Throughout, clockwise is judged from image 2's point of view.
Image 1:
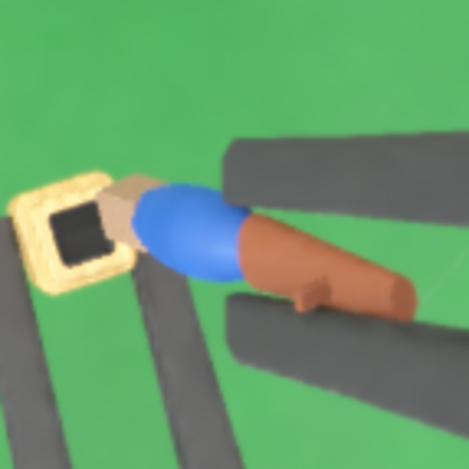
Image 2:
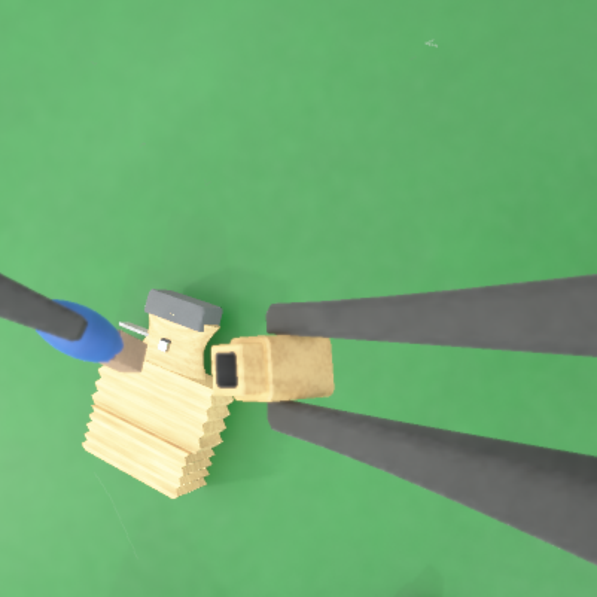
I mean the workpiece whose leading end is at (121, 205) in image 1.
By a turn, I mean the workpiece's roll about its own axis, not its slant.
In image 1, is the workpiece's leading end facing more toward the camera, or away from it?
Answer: Away
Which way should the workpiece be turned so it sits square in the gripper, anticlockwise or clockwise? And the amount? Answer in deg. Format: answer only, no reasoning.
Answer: Clockwise, 19 degrees
